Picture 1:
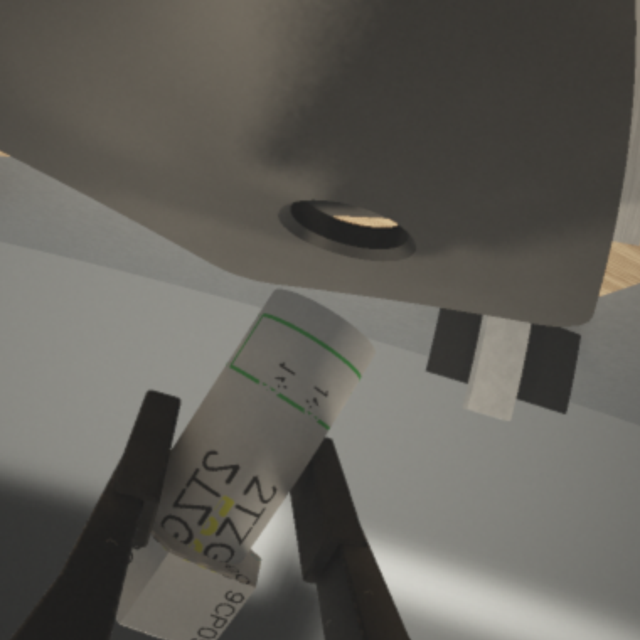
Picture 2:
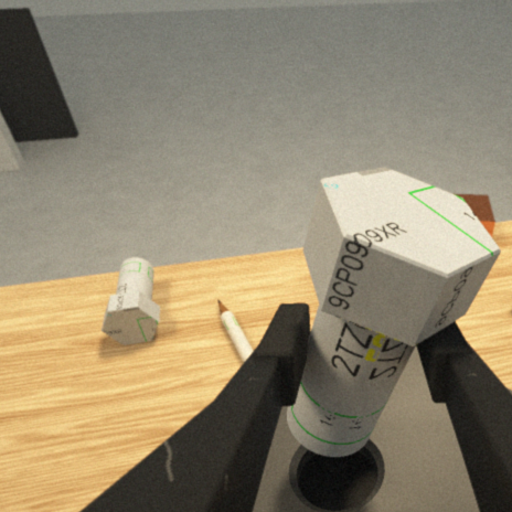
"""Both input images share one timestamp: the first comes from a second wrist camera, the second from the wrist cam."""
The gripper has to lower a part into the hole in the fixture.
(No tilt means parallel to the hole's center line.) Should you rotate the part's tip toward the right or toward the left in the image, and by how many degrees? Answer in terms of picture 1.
Toward the left, 16°
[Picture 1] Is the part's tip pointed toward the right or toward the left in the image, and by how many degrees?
Toward the right, 16°
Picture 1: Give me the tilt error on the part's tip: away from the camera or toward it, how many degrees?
Away from the camera, 4°
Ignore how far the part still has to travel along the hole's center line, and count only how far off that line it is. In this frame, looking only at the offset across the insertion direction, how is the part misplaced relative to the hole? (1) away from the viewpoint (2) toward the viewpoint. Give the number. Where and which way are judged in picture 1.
1
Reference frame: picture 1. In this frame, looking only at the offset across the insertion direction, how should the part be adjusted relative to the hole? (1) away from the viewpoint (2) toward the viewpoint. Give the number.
2
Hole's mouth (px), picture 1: (346, 233)
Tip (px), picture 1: (323, 323)
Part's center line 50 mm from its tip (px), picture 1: (189, 531)
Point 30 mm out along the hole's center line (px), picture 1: (307, 379)
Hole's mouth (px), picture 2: (337, 468)
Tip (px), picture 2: (329, 418)
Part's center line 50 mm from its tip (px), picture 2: (385, 280)
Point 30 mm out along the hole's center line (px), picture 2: (332, 405)
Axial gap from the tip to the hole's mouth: 18.0 mm
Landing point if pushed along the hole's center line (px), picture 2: (332, 454)
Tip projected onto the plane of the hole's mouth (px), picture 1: (345, 241)
